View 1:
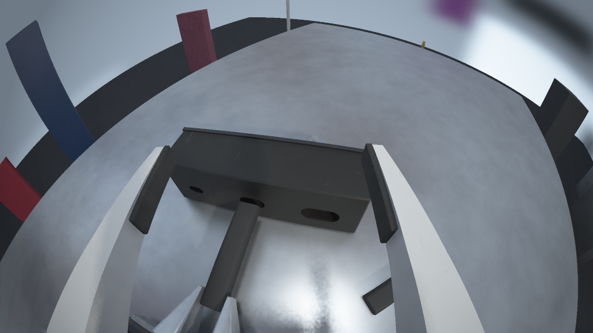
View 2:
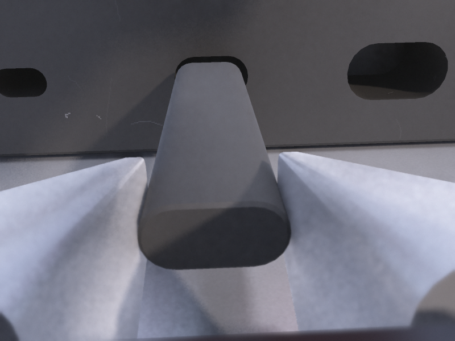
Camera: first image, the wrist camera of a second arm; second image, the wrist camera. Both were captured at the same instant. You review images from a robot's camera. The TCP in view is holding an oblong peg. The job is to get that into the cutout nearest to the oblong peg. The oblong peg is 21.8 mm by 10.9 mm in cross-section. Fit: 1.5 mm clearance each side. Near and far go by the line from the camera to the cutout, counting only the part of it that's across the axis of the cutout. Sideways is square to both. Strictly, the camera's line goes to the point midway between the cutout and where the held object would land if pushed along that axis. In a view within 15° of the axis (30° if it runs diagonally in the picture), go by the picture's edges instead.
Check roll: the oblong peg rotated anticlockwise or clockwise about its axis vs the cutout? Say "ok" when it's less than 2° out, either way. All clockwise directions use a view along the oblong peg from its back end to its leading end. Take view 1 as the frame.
ok

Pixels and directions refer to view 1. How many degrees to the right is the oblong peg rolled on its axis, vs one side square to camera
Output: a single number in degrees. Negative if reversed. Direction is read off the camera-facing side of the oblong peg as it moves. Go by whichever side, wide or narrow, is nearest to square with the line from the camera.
-22
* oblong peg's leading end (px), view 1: (249, 205)
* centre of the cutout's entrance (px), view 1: (252, 202)
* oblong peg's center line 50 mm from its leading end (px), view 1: (230, 255)
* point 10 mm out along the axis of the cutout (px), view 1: (248, 211)
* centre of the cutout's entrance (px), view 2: (211, 77)
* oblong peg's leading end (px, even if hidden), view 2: (209, 78)
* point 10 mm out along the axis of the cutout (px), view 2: (211, 84)
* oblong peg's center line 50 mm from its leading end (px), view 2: (210, 127)
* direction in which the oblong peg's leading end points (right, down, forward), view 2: [-0.04, -0.41, 0.91]
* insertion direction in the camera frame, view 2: [-0.04, -0.41, 0.91]
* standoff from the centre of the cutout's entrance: 4.0 mm
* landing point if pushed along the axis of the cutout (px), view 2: (208, 75)
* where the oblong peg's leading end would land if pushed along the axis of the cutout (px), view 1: (251, 202)
